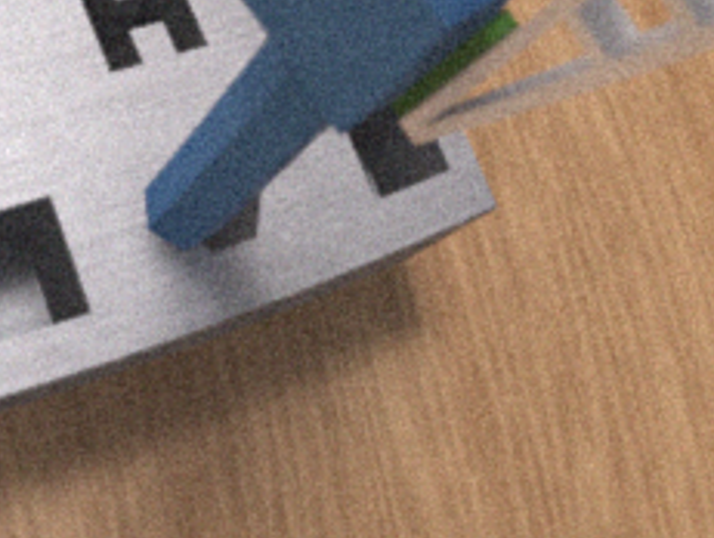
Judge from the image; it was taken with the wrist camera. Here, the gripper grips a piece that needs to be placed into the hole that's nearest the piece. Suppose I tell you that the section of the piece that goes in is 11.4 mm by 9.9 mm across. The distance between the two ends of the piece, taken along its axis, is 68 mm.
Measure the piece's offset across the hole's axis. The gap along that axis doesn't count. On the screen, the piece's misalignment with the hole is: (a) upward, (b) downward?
(b) downward
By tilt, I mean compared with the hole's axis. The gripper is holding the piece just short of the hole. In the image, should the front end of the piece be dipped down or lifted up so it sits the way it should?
up
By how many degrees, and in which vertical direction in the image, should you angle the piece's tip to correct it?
3.4° up
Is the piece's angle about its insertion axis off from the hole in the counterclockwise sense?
Yes.
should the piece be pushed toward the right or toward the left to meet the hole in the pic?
toward the right
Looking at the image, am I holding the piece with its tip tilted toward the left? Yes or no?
Yes
